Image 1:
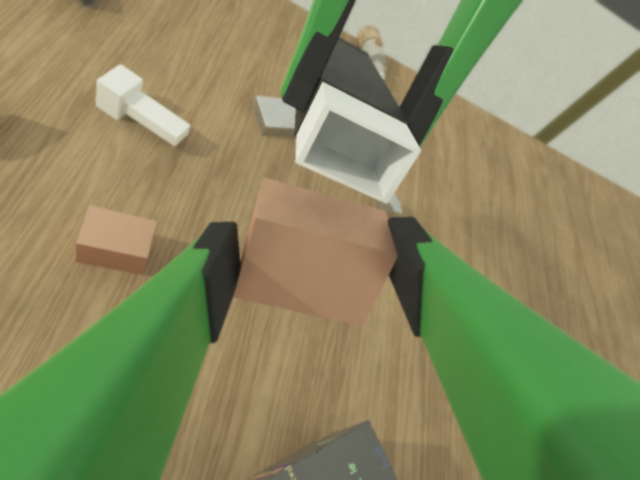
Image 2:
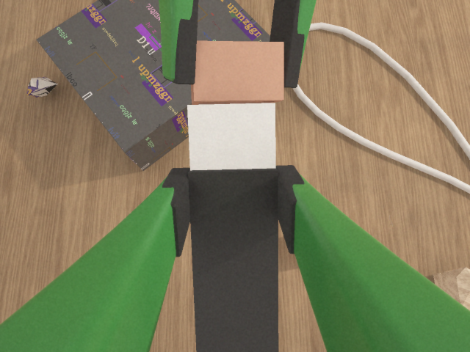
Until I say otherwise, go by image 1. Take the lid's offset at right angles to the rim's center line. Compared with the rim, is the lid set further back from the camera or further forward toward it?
Further back

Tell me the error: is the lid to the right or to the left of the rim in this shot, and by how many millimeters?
To the left, 14 millimeters

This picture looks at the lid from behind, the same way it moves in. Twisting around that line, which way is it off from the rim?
Counterclockwise.

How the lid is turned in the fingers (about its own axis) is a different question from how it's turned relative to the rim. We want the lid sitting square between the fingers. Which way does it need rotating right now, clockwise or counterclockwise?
It needs rotating counterclockwise, by 19°.
